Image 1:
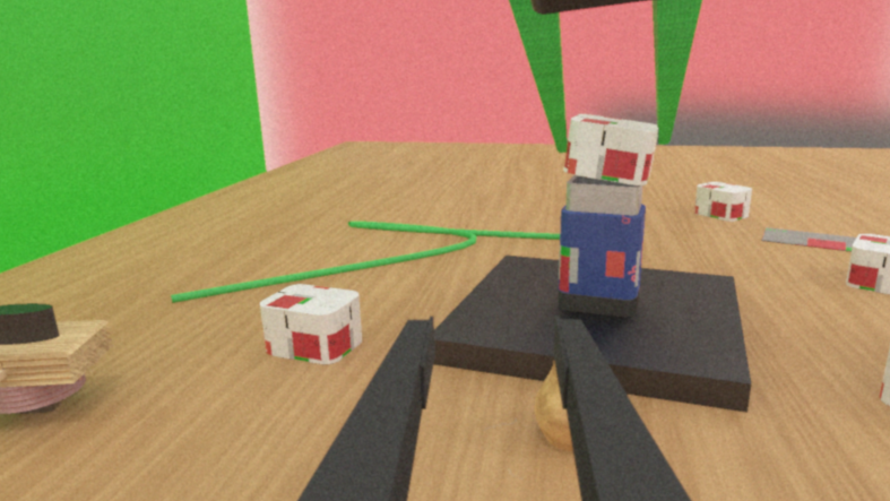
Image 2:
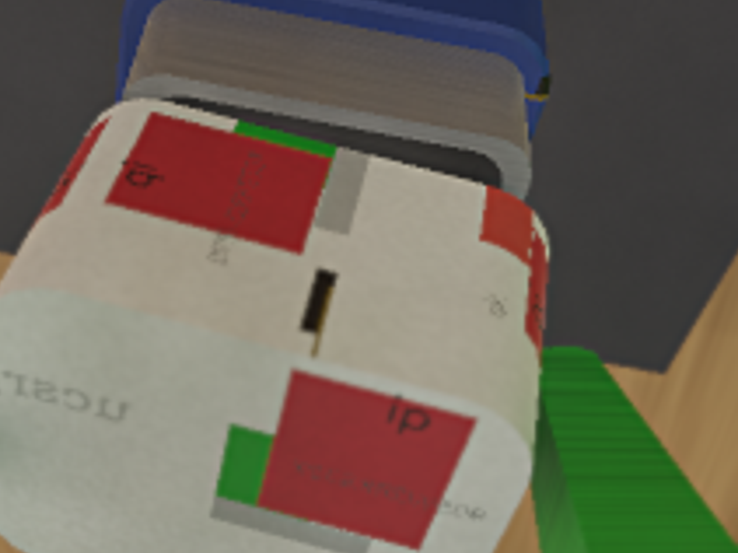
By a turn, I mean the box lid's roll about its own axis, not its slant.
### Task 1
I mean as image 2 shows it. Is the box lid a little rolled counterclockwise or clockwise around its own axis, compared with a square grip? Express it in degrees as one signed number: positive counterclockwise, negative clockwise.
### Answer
-10
